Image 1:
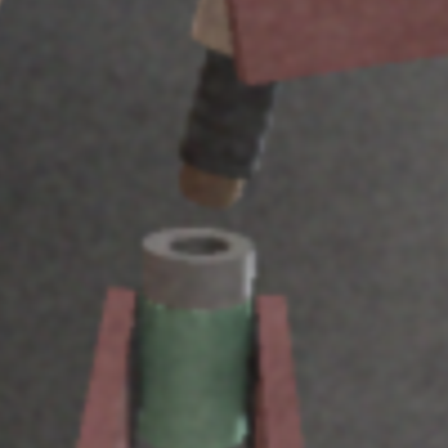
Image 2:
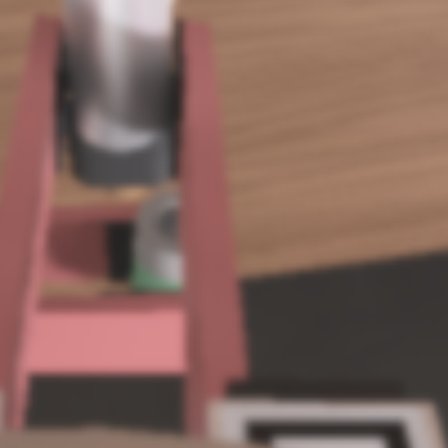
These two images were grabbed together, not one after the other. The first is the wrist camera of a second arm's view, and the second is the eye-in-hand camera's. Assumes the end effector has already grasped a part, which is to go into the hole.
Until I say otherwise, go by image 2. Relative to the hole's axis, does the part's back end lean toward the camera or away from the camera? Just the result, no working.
toward
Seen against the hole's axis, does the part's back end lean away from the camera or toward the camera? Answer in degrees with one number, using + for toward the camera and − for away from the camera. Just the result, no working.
+13
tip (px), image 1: (205, 198)
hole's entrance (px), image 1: (198, 244)
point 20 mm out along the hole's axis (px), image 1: (204, 91)
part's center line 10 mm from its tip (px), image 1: (227, 120)
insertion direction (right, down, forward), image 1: [-0.04, 0.92, 0.39]
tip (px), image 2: (124, 182)
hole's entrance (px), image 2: (182, 221)
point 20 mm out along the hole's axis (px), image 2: (191, 127)
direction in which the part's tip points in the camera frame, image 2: [0.02, 0.60, 0.80]
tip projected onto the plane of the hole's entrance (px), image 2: (122, 221)
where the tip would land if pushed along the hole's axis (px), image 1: (202, 267)
